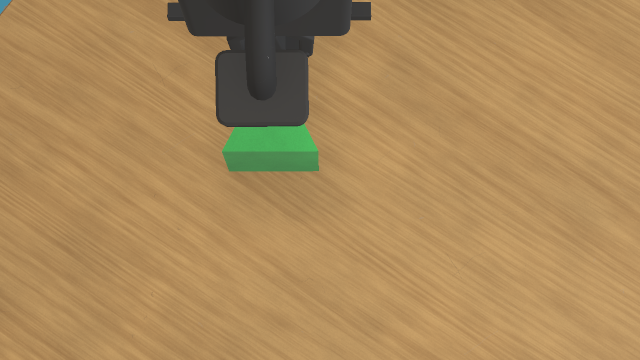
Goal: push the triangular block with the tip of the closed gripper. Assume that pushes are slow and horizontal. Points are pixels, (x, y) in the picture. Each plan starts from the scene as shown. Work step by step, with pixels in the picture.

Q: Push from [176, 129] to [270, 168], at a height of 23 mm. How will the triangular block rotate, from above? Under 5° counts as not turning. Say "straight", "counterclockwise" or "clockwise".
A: Center of mass: [272, 131]
Looking along the push, its line passes 22 mm right of the center of mass.
Pushing on the right turns it counterclockwise.
Answer: counterclockwise

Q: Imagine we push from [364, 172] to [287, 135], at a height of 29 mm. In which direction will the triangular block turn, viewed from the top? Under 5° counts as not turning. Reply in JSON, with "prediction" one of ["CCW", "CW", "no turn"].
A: Center of mass: [272, 131]
The line of the push goes through the center of mass.
The fingertip meets that side 52° from head-on, so it slides along it, and the force ends up left of the center of mass.
That turns it clockwise.
Answer: {"prediction": "CW"}
